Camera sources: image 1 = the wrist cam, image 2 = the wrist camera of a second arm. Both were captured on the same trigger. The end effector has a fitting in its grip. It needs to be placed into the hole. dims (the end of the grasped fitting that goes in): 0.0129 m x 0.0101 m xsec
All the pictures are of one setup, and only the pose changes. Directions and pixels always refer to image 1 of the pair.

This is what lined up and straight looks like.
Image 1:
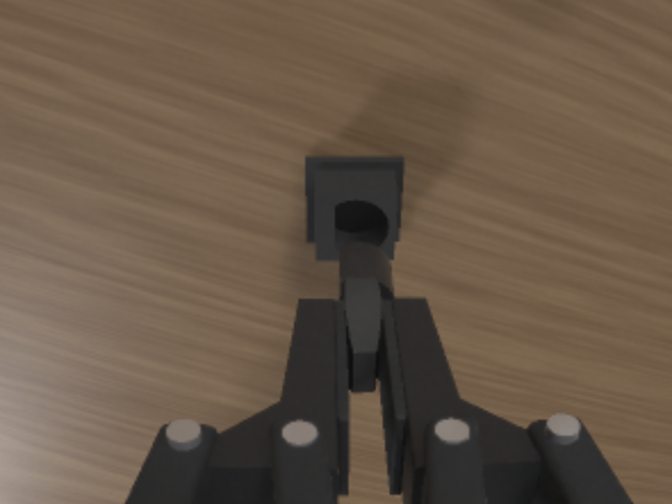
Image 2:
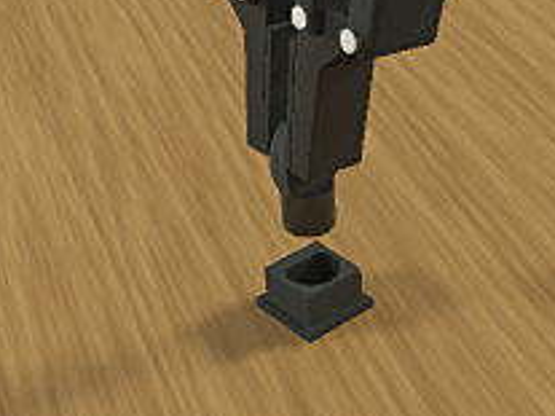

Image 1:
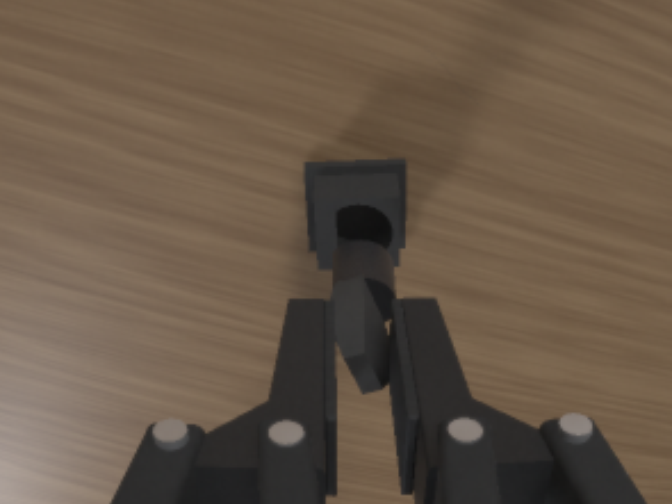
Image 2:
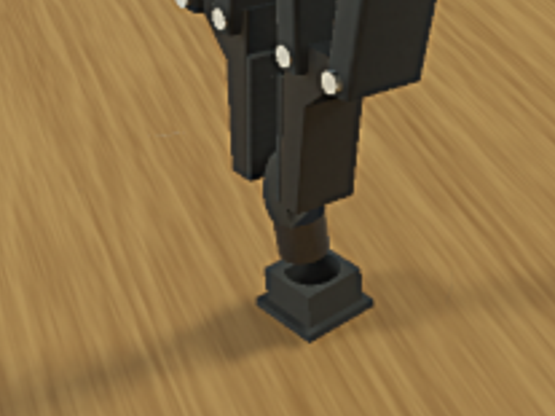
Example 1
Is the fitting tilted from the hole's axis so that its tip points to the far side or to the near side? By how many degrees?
4° to the near side
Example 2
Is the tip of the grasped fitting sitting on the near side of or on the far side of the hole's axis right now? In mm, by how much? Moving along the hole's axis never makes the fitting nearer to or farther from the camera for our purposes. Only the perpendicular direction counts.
2.4 mm to the far side
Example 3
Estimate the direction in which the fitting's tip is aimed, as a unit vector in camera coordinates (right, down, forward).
[-0.01, -0.56, 0.83]

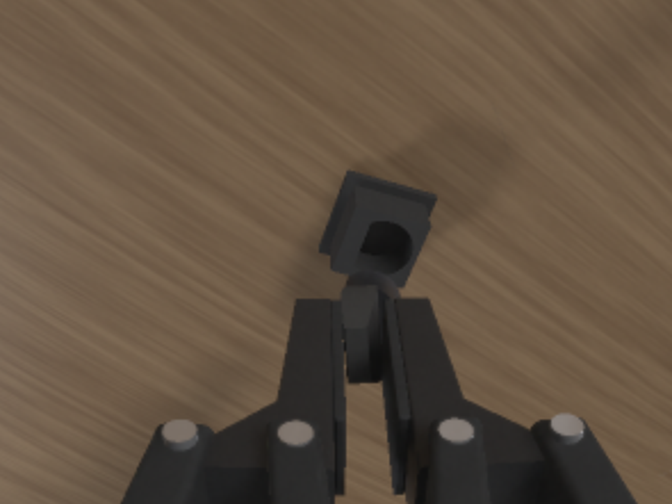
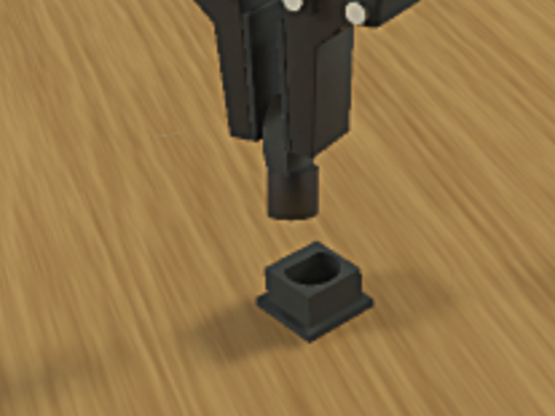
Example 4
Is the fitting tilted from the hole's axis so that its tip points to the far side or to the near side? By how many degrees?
19° to the far side
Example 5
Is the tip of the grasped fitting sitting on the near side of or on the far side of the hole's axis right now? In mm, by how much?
1.4 mm to the far side
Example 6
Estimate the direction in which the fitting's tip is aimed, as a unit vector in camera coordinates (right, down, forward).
[0.09, -0.18, 0.98]

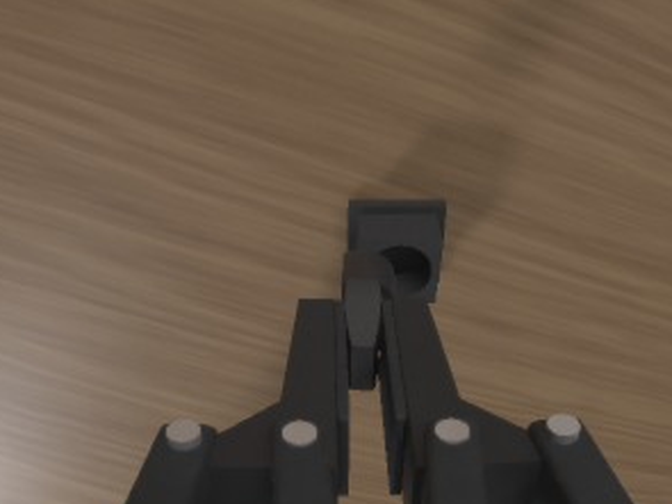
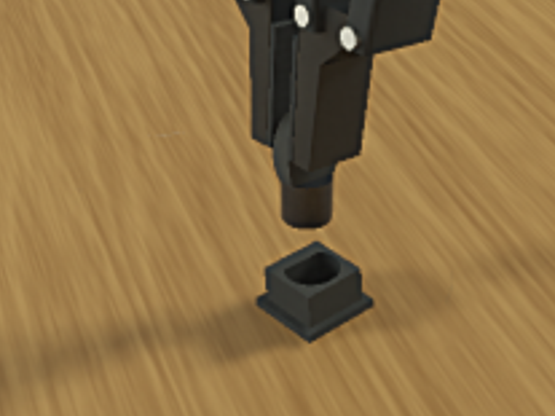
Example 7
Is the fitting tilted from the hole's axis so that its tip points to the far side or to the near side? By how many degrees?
6° to the far side
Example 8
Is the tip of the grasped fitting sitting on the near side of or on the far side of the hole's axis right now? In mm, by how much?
6.5 mm to the near side
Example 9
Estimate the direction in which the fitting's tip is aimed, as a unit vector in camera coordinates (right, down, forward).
[0.01, -0.44, 0.90]
